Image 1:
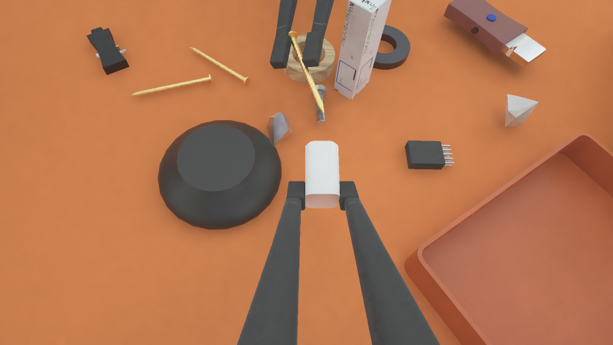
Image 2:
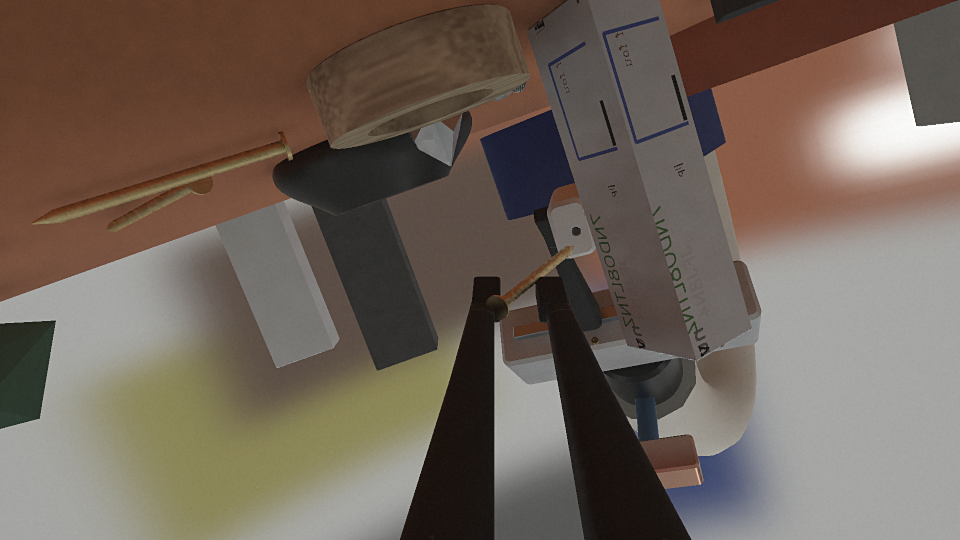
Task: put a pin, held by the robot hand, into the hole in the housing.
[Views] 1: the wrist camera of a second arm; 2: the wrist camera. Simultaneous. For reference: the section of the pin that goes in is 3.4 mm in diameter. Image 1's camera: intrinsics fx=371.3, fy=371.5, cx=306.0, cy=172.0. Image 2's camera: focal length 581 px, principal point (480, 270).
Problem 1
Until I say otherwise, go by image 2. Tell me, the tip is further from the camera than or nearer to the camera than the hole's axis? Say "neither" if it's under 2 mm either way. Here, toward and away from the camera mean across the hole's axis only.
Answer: neither
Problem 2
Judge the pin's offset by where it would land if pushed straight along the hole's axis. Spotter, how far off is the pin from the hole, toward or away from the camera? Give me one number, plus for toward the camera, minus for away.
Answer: +1 mm
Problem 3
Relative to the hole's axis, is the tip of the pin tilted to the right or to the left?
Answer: right
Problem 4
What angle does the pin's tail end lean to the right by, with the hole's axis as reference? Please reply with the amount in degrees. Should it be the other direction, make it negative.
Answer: -19
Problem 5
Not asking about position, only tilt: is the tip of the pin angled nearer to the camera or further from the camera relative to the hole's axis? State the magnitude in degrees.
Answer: 2° nearer
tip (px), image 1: (323, 112)
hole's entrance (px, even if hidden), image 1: (324, 149)
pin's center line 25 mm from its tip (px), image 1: (309, 78)
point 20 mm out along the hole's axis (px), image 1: (323, 114)
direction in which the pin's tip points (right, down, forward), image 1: [0.31, 0.85, -0.43]
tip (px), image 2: (573, 246)
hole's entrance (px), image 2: (575, 231)
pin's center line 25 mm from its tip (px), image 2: (545, 268)
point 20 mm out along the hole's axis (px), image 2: (573, 247)
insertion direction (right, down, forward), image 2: [0.19, -0.37, 0.91]
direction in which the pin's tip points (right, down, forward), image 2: [0.50, -0.33, 0.80]
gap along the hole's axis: 22 mm
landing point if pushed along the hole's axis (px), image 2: (575, 228)
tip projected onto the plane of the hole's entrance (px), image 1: (324, 150)
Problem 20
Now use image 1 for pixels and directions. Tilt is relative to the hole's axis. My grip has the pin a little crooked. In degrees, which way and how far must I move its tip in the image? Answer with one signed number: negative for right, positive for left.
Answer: 18°
